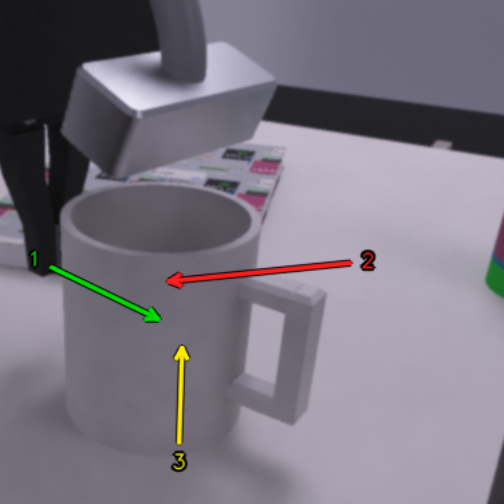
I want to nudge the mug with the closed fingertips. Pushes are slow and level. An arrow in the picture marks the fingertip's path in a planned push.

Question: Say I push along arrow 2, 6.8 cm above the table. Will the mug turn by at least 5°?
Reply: Yes.
